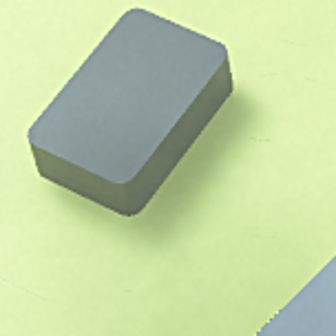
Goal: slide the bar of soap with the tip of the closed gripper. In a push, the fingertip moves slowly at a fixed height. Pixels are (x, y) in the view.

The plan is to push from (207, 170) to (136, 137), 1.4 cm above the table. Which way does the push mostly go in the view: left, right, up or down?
left

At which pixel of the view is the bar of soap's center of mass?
(132, 109)

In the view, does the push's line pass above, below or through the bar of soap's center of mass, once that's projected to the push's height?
Below it

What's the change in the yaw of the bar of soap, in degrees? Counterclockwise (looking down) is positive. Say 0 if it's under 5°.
-20
